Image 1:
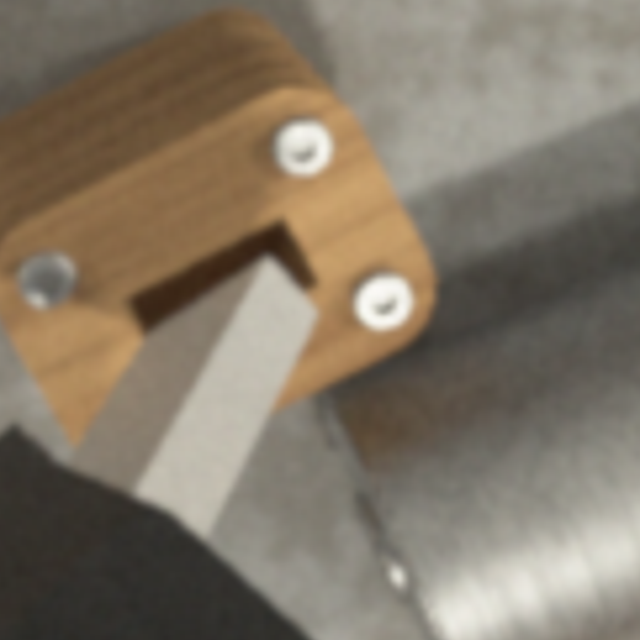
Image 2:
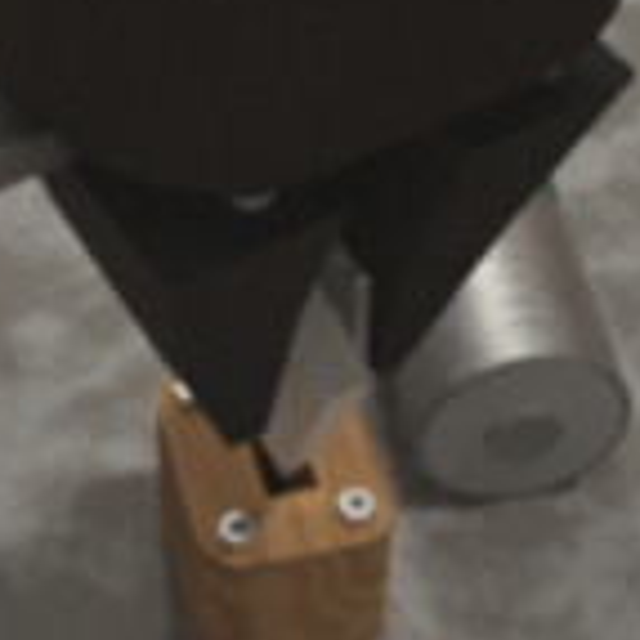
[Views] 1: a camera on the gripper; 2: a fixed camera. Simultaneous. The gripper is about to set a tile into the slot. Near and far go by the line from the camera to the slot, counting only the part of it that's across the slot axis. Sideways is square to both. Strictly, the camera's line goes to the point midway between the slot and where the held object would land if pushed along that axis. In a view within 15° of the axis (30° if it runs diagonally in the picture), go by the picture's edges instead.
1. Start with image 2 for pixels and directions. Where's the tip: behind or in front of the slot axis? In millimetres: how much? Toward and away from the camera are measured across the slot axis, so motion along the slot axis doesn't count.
in front, 0.7 mm
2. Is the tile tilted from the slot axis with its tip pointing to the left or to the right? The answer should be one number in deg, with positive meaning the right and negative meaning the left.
-4
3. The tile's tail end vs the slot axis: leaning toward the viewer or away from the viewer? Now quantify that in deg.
toward, 31°
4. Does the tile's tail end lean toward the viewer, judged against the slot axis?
yes
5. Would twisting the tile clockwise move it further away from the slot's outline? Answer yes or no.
No
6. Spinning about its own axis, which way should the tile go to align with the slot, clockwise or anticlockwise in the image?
It should go clockwise.
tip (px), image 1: [231, 322]
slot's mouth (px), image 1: [221, 292]
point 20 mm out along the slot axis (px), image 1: [275, 390]
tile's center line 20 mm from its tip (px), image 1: [155, 457]
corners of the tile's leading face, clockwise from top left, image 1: [146, 334], [269, 255], [319, 311], [194, 387]
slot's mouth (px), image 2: [278, 447]
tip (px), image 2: [275, 417]
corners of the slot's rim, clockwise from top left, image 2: [236, 408], [289, 398], [320, 487], [266, 498]
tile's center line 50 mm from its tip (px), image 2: [305, 354]
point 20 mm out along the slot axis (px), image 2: [280, 354]
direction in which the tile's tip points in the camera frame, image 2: [-0.02, 0.24, 0.97]
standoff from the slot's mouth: 7.5 mm
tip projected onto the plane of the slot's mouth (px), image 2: [274, 451]
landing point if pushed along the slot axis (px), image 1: [212, 288]
